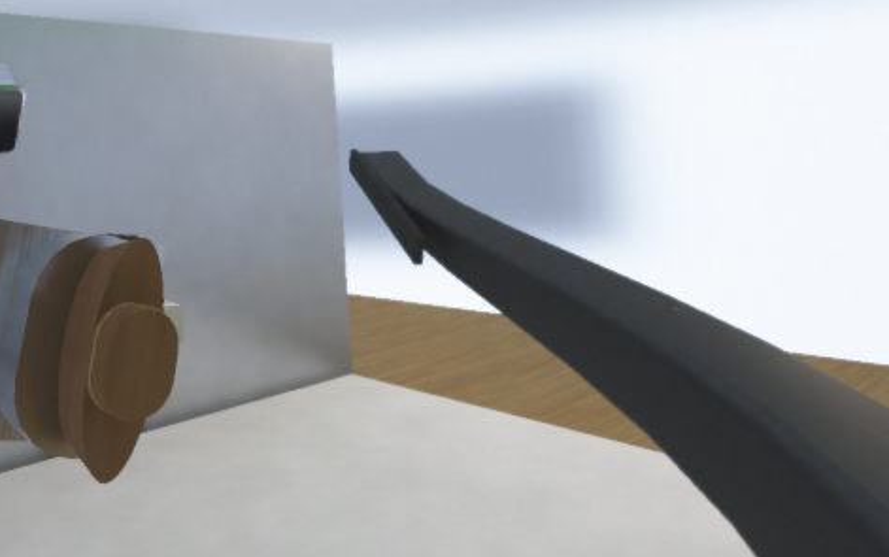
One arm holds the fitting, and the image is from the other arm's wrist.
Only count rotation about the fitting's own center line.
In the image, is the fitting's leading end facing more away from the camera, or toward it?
Toward

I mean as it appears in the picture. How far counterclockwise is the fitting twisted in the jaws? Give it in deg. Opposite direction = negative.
-13.5

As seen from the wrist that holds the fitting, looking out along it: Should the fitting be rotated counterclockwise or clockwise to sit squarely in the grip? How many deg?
Clockwise, 13.5°
